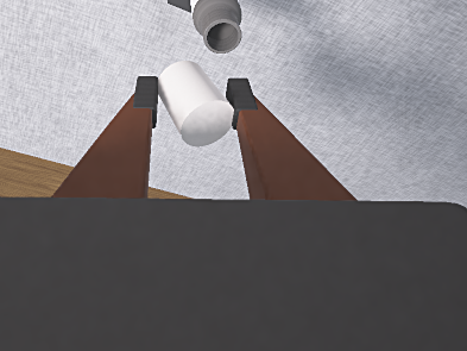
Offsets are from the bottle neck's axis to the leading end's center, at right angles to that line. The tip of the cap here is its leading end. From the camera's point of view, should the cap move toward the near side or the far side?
Toward the near side.

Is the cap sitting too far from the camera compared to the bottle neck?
Yes

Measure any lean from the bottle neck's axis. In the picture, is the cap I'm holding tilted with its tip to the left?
Yes

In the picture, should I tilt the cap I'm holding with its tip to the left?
No

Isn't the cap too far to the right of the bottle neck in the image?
No

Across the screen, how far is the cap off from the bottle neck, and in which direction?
19.3 mm to the left

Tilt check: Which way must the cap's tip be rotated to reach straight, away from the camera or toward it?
The tip must be rotated 5° away from the camera.

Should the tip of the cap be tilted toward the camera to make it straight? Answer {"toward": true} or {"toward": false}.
{"toward": false}

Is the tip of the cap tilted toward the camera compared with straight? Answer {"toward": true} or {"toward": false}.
{"toward": true}
